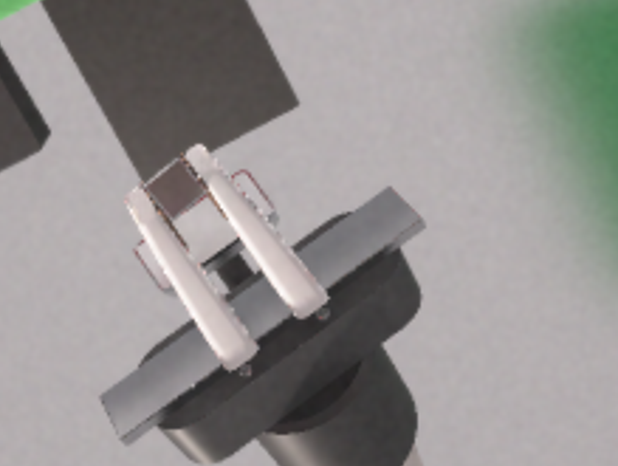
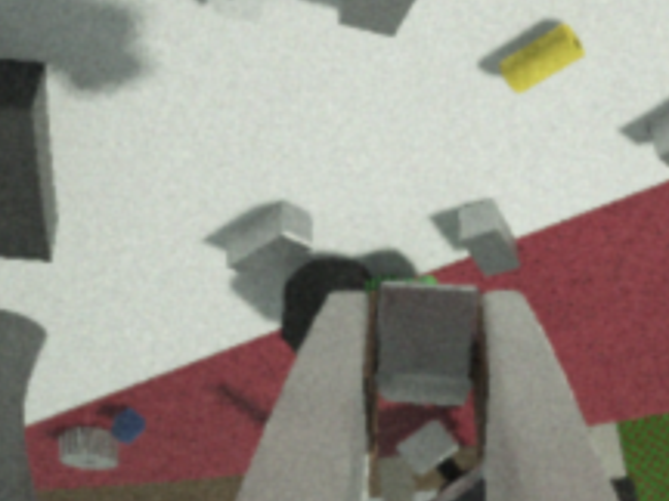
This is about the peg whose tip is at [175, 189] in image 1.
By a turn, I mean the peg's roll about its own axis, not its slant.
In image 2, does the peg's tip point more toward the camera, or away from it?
Away
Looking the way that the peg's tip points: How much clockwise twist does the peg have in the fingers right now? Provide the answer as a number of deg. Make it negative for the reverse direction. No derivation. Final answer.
4
